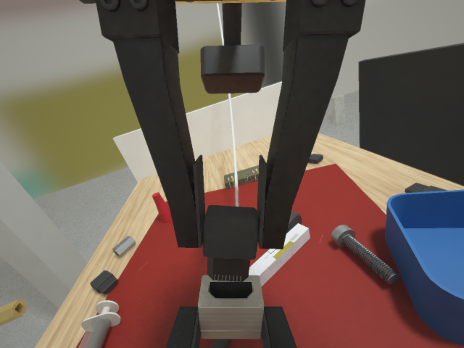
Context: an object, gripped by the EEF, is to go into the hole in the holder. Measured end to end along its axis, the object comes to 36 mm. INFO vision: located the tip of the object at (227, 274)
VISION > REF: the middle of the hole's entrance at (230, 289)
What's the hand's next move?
Tilt the object's back end 3° left, pivoting on its tip. Move the object 1.5 mm right and 4.8 mm to the near side. Then guide it straight in.
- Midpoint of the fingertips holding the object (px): (230, 238)
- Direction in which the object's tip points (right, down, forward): [-0.05, 0.93, 0.36]
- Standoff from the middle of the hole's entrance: 4.4 mm
